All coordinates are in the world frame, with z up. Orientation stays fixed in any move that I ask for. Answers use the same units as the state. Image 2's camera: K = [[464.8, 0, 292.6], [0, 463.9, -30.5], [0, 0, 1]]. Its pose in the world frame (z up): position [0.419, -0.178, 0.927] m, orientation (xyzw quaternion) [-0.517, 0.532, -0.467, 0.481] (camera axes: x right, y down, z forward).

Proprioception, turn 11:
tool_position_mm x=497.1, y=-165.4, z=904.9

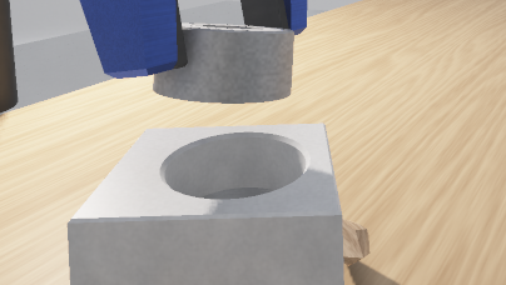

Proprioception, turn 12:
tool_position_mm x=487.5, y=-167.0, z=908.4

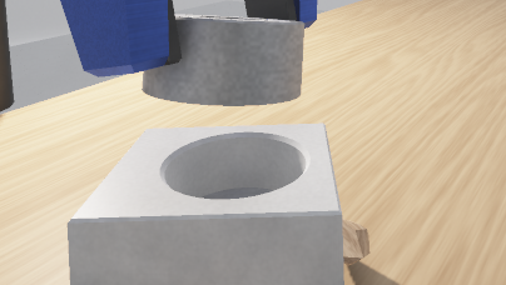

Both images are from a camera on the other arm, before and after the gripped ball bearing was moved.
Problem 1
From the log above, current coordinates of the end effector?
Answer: x=487.5, y=-167.0, z=908.4
